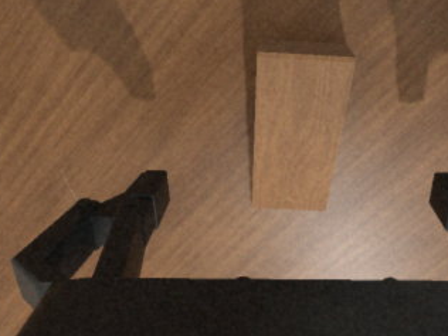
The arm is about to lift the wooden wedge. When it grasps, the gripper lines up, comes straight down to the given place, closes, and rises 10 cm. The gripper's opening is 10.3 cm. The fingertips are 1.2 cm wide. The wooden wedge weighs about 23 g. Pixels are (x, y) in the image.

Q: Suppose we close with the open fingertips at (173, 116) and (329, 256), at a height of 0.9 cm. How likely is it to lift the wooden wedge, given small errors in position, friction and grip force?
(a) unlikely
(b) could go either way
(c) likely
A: a
